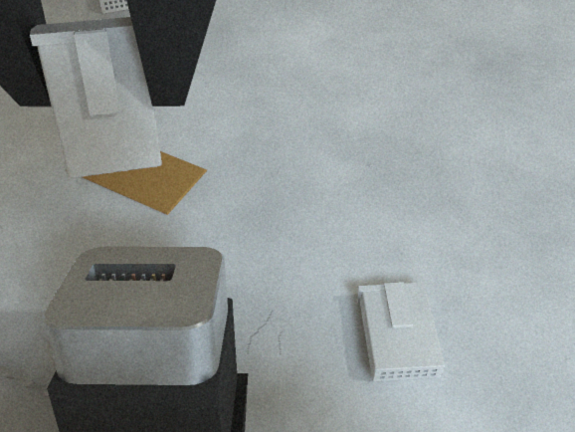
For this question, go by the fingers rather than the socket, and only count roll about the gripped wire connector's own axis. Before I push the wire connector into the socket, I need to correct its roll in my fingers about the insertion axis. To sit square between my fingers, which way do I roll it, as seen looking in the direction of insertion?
Clockwise

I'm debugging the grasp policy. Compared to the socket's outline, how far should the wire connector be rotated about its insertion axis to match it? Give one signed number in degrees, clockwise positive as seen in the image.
18°

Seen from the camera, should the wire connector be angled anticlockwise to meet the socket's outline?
No

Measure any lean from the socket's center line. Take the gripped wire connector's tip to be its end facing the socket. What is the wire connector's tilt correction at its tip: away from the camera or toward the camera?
The tip needs 3° toward the camera.

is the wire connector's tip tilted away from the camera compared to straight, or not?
yes

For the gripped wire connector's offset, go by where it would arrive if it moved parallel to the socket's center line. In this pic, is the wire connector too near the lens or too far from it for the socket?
Too far
